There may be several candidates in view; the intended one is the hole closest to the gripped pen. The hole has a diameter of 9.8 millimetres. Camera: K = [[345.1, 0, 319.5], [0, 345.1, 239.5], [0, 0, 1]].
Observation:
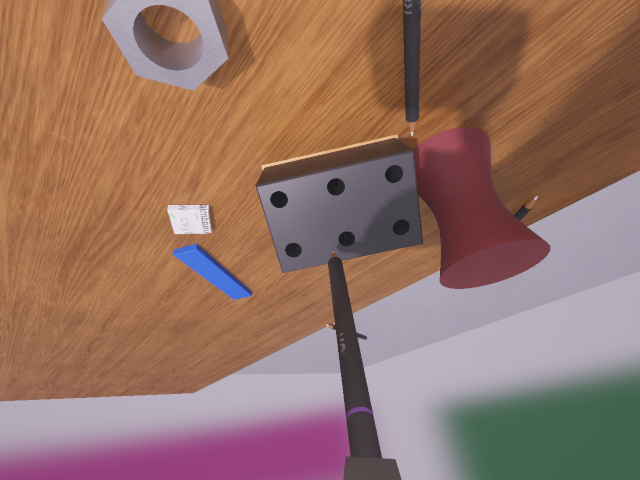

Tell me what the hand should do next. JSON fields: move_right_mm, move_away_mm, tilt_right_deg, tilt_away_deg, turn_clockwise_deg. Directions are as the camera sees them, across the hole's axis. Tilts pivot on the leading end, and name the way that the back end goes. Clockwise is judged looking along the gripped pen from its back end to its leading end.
{"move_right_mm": 9.0, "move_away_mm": -2.8, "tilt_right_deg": -1, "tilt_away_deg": 2, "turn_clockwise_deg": 0}
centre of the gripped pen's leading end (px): (333, 251)
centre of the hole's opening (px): (346, 238)
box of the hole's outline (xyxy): [338, 231, 355, 246]
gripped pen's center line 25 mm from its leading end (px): (336, 272)
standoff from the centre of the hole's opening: 7.6 mm
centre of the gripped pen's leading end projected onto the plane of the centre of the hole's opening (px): (332, 246)
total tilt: 2 deg
